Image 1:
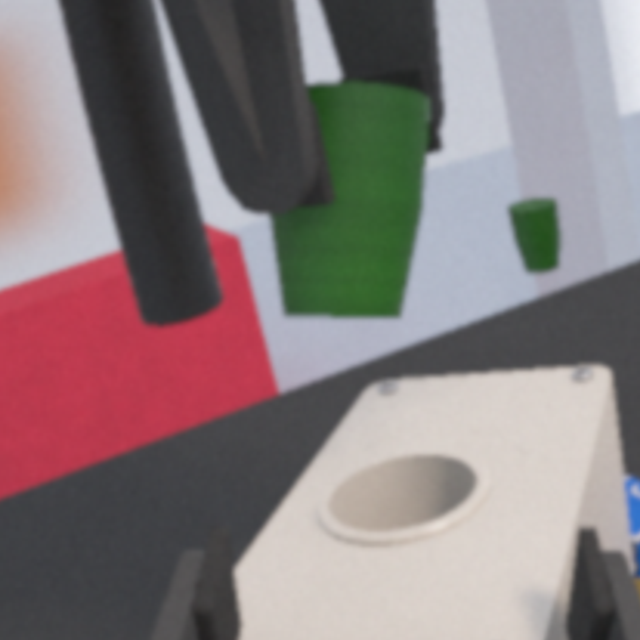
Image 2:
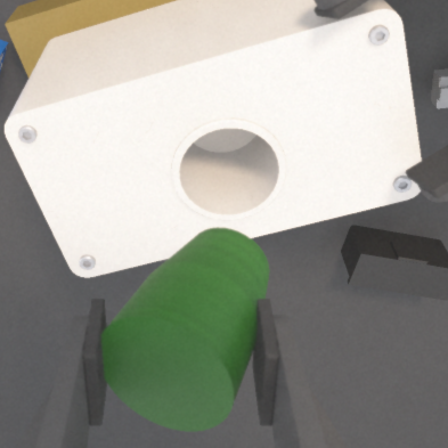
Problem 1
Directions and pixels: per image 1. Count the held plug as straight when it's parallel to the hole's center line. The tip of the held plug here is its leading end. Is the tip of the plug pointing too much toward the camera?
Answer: Yes

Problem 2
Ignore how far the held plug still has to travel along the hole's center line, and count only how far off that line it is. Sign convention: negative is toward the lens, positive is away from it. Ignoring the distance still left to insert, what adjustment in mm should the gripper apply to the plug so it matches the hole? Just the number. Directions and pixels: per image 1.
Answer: -5.1

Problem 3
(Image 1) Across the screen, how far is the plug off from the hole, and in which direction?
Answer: 3.1 mm to the left

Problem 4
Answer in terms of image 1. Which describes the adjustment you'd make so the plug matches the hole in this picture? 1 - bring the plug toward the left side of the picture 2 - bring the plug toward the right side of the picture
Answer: 2

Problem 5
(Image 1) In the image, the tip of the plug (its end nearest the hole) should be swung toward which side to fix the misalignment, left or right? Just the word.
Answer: right

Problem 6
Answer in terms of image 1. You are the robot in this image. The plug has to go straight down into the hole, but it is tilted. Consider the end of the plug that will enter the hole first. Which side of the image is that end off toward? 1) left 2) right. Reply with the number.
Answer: 1

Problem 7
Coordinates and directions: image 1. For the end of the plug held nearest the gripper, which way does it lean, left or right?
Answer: right
